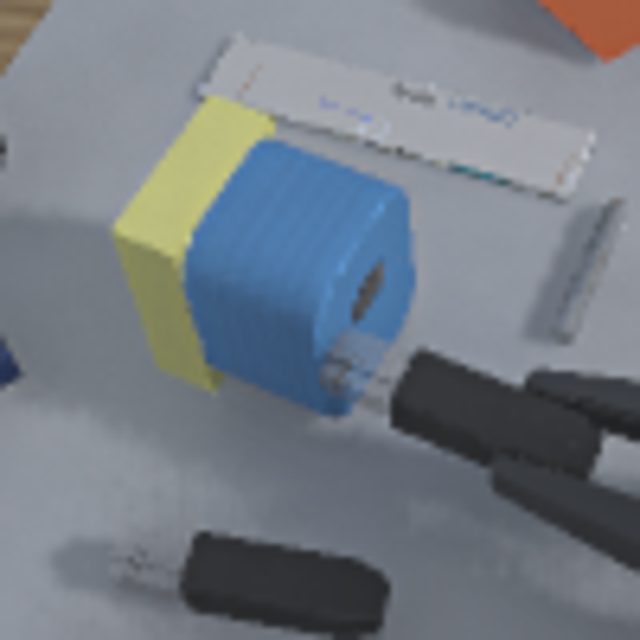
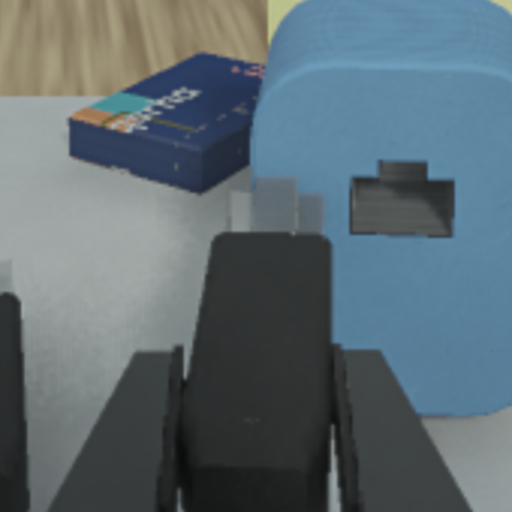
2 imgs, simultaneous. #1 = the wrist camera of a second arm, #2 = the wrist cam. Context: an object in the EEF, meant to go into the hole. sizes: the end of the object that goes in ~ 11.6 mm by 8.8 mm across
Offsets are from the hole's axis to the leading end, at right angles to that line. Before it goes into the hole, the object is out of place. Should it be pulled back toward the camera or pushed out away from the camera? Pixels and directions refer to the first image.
Pushed out
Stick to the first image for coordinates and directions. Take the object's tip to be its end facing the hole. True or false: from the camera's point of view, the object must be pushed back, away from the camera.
True
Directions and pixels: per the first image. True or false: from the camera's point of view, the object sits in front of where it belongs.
True
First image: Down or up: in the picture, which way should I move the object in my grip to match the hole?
up
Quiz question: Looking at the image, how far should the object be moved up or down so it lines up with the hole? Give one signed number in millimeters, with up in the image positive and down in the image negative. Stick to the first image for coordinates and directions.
+14.2 mm
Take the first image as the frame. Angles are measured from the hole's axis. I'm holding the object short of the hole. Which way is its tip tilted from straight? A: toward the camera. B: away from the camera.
A
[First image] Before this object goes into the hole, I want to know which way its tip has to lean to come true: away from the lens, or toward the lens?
Away from the lens
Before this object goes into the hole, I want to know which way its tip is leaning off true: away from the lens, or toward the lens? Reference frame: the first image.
Toward the lens
